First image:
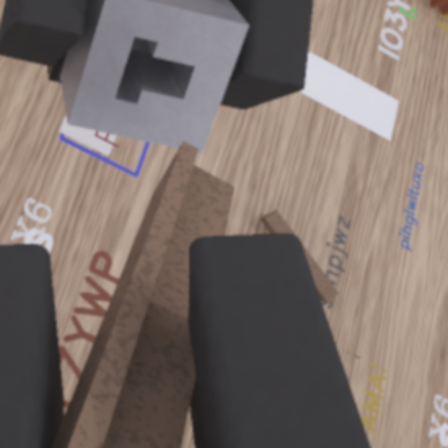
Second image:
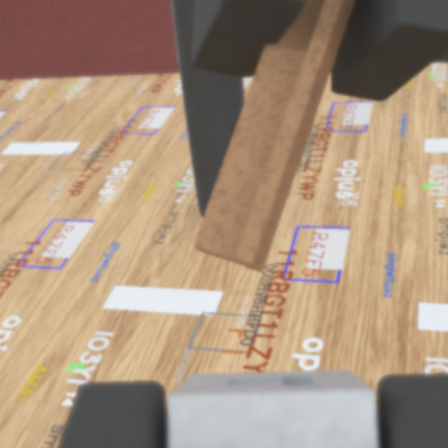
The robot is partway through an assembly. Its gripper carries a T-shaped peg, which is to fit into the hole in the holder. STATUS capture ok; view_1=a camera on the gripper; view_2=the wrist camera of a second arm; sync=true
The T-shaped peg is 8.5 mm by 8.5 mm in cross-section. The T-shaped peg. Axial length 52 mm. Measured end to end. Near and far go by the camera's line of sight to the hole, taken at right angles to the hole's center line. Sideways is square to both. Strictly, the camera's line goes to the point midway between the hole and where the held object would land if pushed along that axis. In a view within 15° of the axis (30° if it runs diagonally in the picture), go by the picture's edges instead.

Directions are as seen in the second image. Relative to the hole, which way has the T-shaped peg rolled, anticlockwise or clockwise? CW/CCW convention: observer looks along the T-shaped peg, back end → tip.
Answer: clockwise
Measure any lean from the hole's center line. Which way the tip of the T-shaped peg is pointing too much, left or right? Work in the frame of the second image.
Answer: It points too much to the left.
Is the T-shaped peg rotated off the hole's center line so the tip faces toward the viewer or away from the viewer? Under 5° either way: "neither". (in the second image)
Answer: neither
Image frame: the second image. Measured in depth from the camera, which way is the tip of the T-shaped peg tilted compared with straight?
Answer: Toward the camera
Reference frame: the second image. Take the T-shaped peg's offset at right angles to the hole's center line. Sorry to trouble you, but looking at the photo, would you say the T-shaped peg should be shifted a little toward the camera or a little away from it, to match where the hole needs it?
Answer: toward
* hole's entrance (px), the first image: (157, 75)
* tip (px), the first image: (197, 182)
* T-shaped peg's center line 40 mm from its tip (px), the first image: (131, 403)
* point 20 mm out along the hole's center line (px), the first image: (186, 144)
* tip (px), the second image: (226, 258)
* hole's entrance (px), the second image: (270, 380)
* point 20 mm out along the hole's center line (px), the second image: (264, 208)
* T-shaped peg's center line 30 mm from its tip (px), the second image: (299, 51)
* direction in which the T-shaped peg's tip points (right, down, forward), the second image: [-0.33, 0.93, -0.16]
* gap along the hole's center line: 14.7 mm
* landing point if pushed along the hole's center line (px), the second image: (229, 375)
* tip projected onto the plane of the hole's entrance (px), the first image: (175, 129)
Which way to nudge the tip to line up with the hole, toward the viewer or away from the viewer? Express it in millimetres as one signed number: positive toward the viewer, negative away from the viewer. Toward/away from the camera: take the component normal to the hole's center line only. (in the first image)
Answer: 9.0
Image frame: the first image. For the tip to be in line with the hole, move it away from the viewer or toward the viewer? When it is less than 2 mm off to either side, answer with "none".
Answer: toward
